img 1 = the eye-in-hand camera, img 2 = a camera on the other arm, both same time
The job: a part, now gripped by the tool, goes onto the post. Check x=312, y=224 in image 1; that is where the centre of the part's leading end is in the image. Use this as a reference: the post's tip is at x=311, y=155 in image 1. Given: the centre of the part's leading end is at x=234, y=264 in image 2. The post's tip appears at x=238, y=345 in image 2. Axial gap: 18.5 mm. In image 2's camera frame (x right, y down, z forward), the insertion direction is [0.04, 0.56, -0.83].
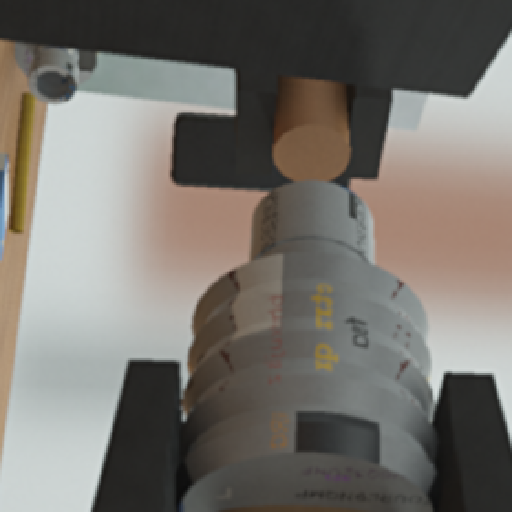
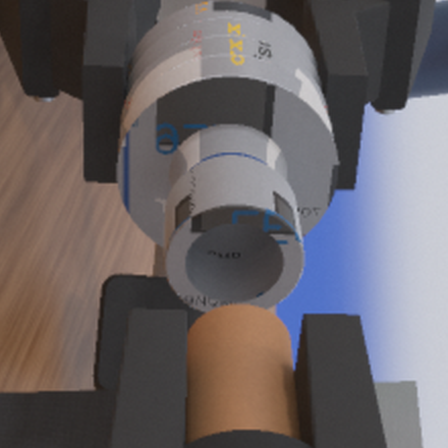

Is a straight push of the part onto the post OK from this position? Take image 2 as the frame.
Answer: Yes. It's lined up and straight, so push it straight on.
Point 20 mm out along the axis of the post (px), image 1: x=312, y=230
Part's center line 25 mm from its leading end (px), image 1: x=309, y=336
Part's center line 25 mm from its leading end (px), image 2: x=228, y=173
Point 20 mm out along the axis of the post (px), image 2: x=234, y=258
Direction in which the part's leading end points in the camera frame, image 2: [0.06, 0.57, -0.82]
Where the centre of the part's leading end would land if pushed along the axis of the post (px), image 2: x=237, y=345
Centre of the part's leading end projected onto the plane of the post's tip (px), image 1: x=311, y=155
